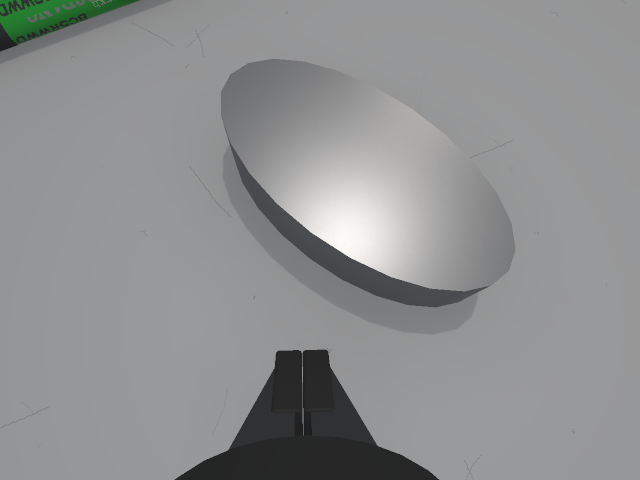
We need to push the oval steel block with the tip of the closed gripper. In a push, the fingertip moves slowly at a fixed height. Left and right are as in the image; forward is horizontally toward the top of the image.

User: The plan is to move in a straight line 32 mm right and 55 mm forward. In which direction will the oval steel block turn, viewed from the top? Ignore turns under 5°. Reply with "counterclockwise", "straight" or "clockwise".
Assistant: counterclockwise
